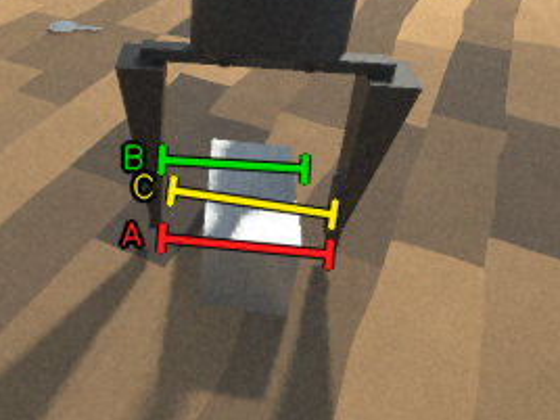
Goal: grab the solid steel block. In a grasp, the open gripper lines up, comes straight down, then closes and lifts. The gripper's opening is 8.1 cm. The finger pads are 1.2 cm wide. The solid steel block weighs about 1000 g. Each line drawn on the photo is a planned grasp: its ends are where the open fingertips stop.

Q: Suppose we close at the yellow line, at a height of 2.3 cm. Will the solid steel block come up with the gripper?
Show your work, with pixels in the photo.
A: Open fingertips: [172, 190] and [333, 214]
Way in: clear.
The fingers overlap it by 1.7 cm from their tips.
Width at the pads: 4.1 cm
Once gripped, the pads press on it head-on.
Weight: about 1000 g
Center of mass: [247, 220], 1.1 cm horizontally from the middle of where it's gripped
The pads can hold that.
Answer: Yes
